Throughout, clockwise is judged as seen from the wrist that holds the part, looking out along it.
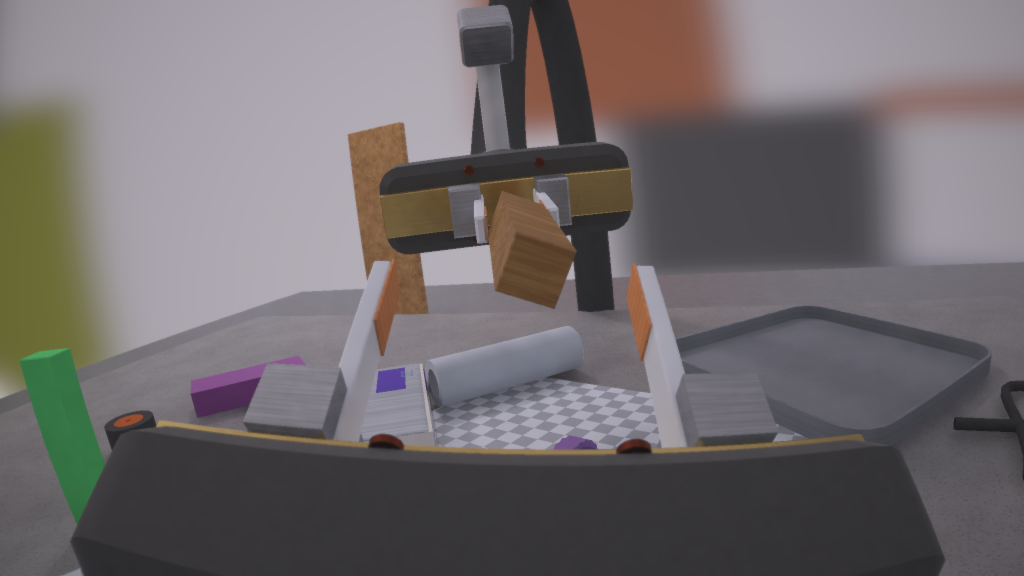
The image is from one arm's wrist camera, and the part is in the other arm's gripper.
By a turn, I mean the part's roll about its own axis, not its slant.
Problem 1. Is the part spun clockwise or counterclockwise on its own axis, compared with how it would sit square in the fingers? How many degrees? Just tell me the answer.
counterclockwise, 25 degrees
